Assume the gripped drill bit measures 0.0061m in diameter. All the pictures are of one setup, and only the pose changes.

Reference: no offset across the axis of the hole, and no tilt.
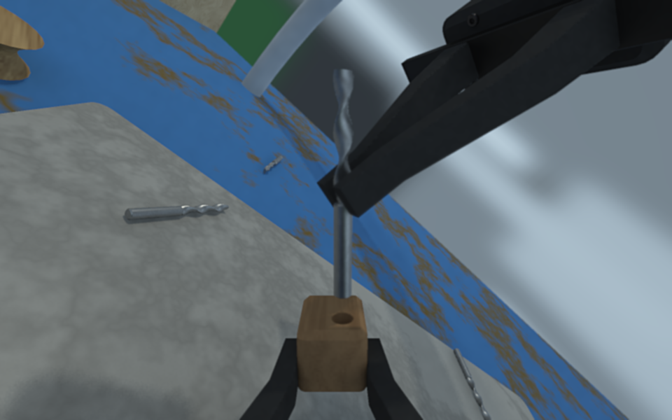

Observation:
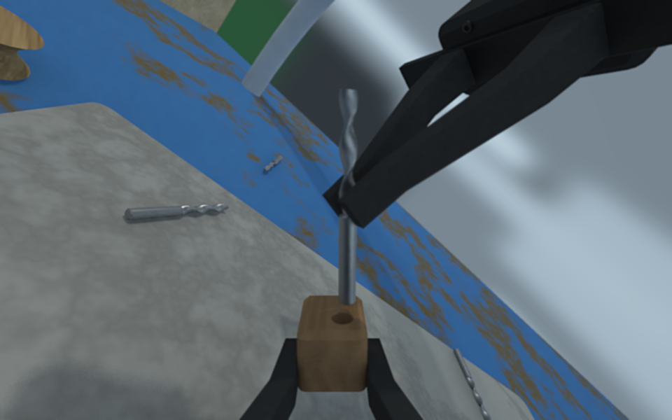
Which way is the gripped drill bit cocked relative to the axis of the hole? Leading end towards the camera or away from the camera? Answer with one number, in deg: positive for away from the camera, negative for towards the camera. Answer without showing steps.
0

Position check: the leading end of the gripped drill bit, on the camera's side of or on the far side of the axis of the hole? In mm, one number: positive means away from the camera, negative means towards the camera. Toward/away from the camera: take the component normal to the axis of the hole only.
4.2

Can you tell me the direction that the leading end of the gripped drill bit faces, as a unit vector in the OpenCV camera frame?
[0.00, 0.98, 0.21]

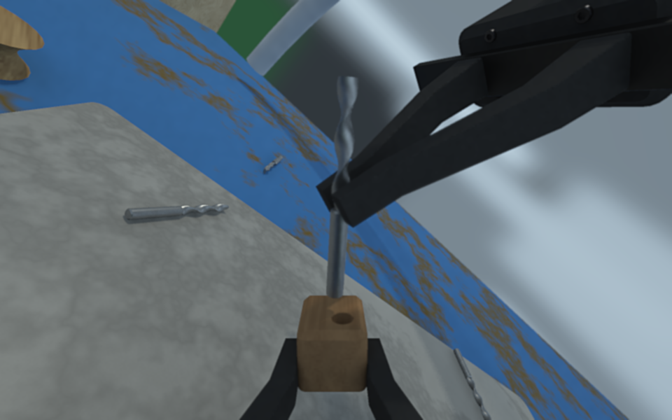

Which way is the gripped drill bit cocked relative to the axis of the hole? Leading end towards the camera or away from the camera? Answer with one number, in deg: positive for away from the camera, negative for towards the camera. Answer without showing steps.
7

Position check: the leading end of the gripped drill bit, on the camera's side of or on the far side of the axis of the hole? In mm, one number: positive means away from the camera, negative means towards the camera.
4.4

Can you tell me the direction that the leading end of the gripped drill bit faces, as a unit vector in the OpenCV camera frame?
[-0.06, 0.94, 0.33]

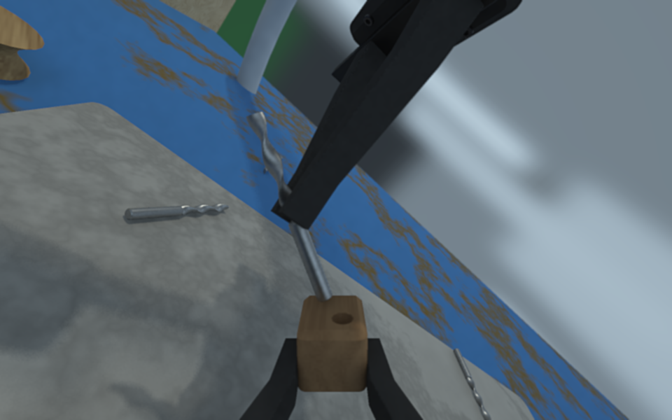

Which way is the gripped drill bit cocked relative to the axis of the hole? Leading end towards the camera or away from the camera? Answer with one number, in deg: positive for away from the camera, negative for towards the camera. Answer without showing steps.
-1

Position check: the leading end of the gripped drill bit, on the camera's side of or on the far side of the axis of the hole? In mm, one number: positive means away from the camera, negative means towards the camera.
11.2

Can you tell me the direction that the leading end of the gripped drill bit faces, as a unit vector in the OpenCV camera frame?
[0.33, 0.93, 0.18]

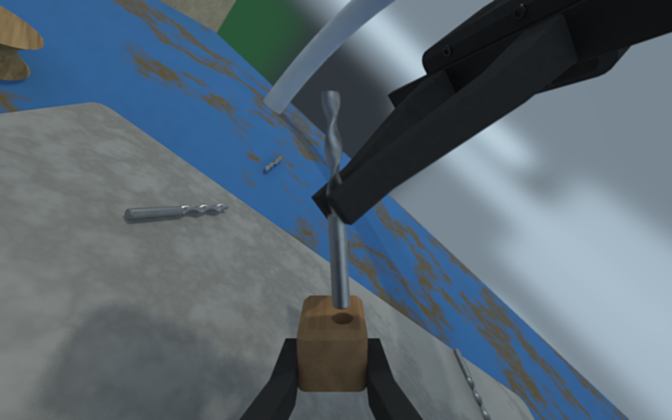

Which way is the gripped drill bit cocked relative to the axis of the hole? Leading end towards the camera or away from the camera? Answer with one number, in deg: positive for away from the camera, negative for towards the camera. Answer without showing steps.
-7

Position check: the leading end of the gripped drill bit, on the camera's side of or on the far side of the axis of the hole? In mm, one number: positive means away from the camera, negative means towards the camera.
0.0

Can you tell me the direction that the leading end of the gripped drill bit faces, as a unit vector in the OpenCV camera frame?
[0.05, 0.99, 0.10]

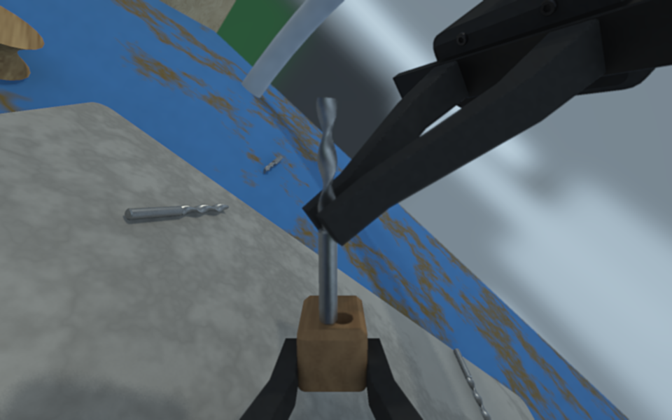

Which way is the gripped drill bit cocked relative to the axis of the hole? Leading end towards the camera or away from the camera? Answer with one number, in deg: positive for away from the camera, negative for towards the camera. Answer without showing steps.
0

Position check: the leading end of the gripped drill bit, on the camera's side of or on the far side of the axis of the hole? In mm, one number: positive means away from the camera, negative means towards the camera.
-2.4

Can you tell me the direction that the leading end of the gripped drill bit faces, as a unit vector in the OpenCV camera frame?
[0.00, 0.98, 0.21]

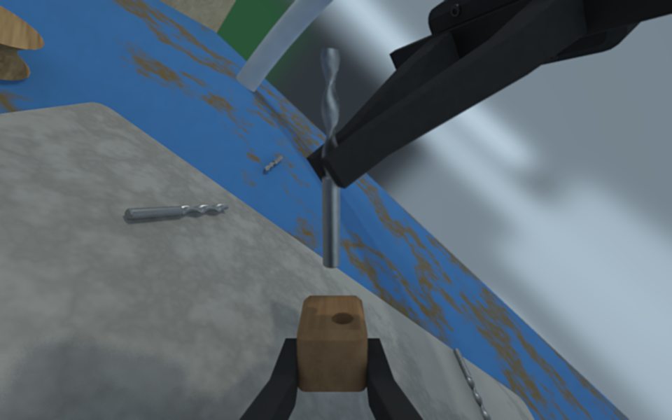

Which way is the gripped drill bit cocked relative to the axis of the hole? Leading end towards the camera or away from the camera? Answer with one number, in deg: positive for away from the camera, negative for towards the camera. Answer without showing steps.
0

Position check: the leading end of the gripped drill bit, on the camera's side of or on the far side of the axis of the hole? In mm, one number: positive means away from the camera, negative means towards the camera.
7.4

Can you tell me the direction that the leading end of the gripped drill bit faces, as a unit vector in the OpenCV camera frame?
[0.00, 0.98, 0.21]

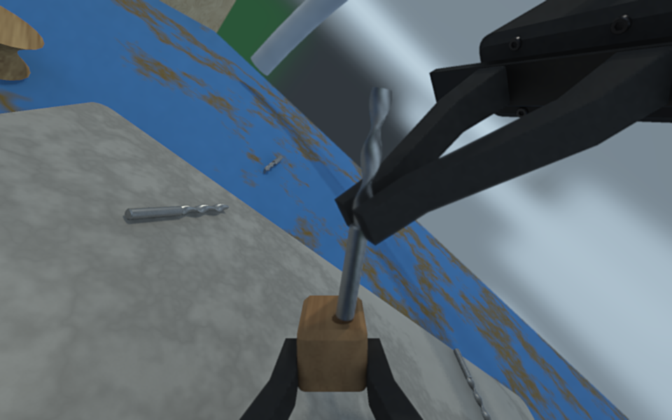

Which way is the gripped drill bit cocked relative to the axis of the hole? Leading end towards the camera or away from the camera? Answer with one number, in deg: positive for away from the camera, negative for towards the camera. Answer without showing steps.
3

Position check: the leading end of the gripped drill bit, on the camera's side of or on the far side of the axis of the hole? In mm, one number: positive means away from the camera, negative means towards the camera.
-3.9

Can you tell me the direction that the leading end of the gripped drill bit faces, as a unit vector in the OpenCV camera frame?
[-0.14, 0.96, 0.26]
